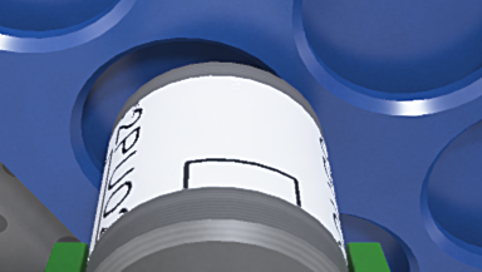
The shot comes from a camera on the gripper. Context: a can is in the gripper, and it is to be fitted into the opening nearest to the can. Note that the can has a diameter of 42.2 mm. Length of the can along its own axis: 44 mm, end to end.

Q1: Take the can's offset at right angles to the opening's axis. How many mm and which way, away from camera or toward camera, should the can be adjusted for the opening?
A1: 1.4 mm away from the camera.

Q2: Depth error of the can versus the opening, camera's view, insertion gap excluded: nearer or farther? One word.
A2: nearer

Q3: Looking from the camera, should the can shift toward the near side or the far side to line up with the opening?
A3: Far side

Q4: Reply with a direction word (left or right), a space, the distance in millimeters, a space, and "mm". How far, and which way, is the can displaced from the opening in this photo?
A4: right 6.2 mm
